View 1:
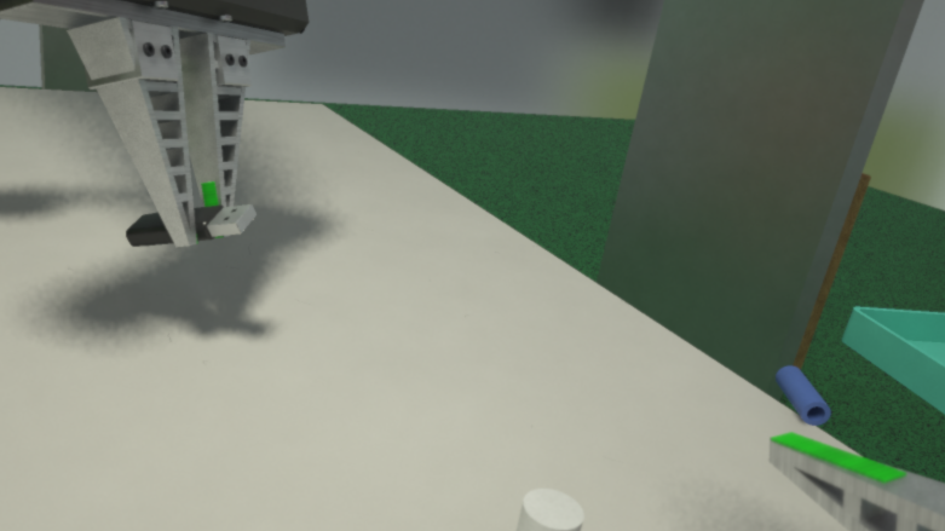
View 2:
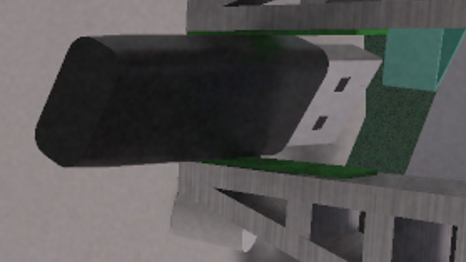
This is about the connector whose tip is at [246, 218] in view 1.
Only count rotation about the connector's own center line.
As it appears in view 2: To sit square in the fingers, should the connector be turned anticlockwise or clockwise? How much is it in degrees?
Anticlockwise, 25 degrees

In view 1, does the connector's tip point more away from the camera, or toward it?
Toward

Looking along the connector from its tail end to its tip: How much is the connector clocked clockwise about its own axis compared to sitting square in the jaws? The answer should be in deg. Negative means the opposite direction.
25
